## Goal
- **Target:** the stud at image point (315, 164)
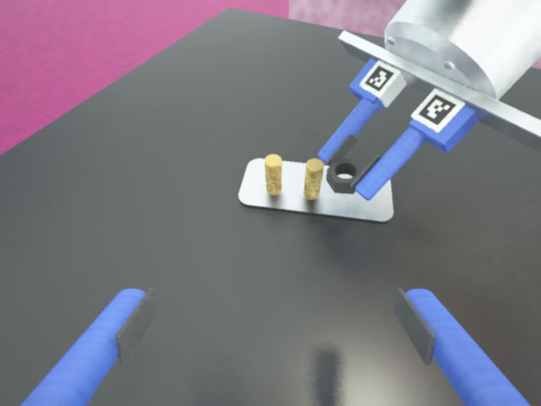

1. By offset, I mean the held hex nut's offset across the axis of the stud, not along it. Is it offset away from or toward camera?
Toward
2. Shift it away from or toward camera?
Away
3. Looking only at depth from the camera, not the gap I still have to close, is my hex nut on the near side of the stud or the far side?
It's on the near side.
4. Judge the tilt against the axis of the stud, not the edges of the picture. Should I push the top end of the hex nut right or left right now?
Right
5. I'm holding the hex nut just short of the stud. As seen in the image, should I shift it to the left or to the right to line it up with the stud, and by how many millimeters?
To the left, 20 mm
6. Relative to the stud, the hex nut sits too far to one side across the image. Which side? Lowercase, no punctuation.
right
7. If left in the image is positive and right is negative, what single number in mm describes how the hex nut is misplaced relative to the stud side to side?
-20 mm
